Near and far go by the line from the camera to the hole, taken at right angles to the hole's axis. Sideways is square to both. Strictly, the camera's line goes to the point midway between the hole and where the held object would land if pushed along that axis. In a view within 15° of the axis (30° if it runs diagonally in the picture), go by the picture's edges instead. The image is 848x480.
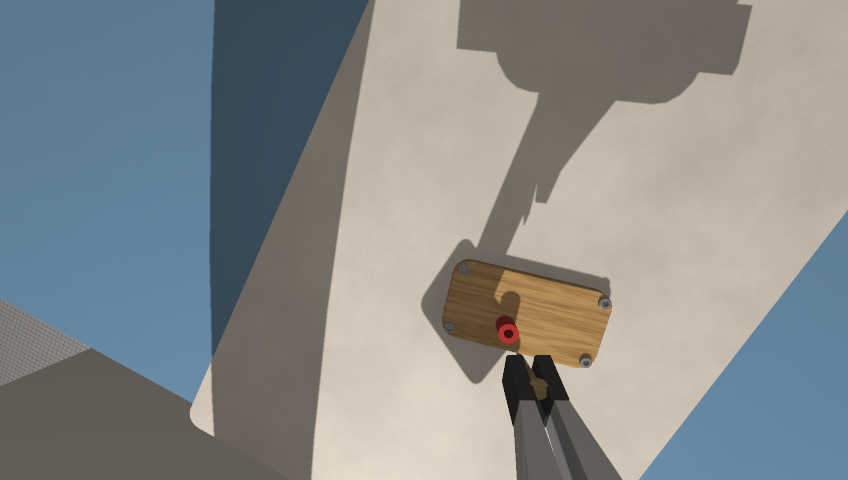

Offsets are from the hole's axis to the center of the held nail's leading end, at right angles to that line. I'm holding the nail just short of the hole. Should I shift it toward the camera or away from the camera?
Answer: I should shift it away from the camera.

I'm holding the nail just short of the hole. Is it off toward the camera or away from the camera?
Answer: It's off toward the camera.

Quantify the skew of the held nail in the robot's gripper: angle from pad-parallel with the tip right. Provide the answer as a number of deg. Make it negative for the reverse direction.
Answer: +4

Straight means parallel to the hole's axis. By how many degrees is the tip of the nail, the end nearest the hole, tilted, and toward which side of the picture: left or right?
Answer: 4° to the left

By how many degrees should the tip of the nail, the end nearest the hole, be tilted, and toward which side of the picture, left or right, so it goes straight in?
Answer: 4° to the right

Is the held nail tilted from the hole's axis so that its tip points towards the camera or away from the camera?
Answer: away

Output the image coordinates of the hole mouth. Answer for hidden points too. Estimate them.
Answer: (508, 333)

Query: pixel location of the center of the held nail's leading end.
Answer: (517, 353)

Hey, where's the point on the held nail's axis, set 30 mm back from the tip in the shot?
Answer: (536, 385)

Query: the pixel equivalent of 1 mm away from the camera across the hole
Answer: 1.8

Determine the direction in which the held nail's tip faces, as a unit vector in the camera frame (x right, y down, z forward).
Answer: [0.06, -0.04, 1.00]

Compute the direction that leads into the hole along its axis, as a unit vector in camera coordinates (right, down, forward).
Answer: [0.10, -0.14, 0.99]

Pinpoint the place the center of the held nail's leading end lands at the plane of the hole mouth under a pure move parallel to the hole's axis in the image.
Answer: (507, 329)
